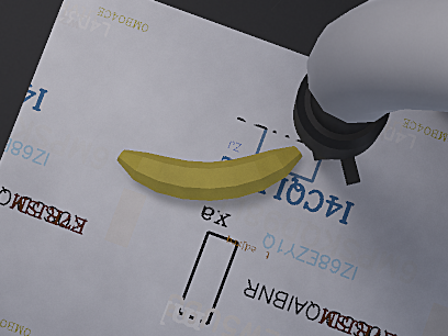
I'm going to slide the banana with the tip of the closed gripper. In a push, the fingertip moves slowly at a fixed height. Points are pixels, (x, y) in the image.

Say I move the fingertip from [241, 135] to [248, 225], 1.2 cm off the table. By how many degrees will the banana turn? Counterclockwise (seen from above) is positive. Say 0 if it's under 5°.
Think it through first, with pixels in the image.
In the image, it goes mostly down.
The center of mass is at [209, 174].
The push's line passes right of the center of mass.
Pushing down, right of the center of mass, turns it clockwise.
Answer: -54
